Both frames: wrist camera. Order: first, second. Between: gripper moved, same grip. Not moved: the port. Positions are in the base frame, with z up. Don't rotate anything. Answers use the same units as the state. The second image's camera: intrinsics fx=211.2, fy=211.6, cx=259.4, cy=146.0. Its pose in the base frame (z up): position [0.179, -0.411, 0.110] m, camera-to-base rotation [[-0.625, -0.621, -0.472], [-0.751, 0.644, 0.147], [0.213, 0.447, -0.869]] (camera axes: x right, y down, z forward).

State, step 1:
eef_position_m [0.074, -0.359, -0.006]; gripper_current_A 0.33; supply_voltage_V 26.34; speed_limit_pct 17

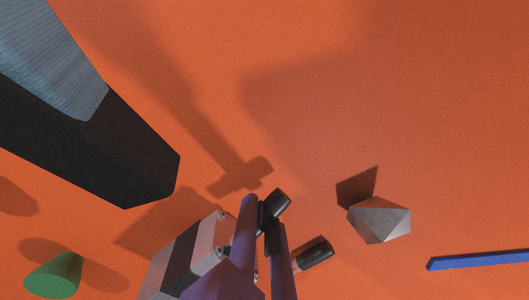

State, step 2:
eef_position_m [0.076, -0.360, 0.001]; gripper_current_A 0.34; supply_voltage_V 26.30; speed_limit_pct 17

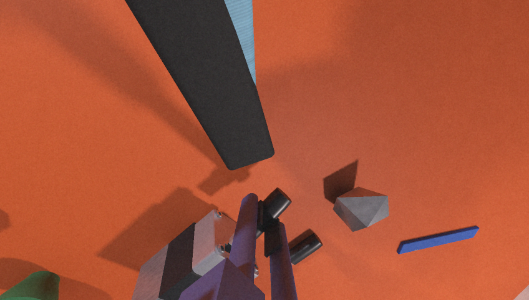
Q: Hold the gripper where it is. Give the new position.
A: [0.076, -0.360, 0.001]
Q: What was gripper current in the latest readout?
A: 0.34 A
